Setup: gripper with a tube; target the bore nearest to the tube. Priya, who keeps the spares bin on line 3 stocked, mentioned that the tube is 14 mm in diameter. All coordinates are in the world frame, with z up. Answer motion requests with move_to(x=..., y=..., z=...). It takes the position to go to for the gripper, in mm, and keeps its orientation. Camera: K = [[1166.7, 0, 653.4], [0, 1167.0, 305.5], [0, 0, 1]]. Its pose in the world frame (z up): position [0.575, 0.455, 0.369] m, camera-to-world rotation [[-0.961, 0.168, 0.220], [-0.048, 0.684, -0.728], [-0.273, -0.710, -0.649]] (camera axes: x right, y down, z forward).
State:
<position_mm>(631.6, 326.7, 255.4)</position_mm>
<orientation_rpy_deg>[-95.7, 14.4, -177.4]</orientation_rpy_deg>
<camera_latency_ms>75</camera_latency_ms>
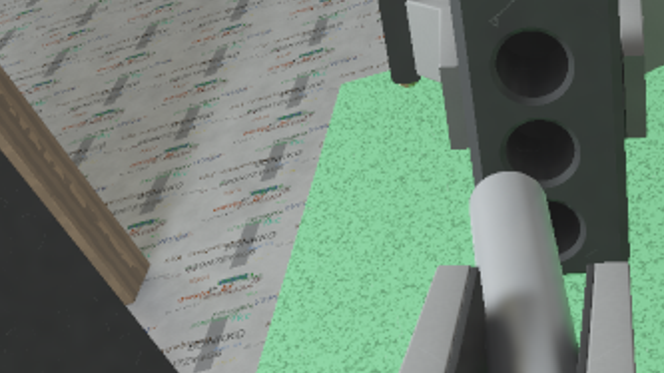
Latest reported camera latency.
75 ms

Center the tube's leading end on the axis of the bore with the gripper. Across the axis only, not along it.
move_to(x=627.4, y=326.1, z=254.2)

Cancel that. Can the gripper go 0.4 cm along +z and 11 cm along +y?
move_to(x=631.6, y=436.7, z=259.4)
